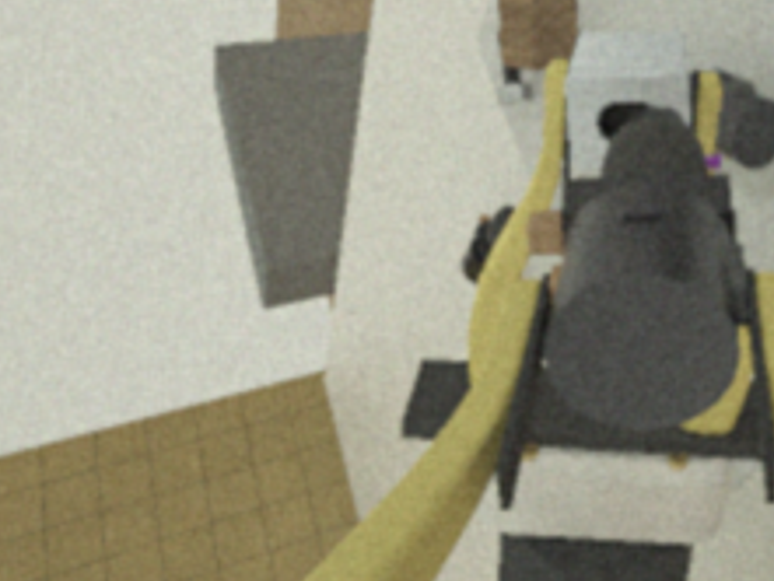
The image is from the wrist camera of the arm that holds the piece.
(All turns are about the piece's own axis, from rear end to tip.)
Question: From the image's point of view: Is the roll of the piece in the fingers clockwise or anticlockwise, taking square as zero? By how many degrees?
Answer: 0°
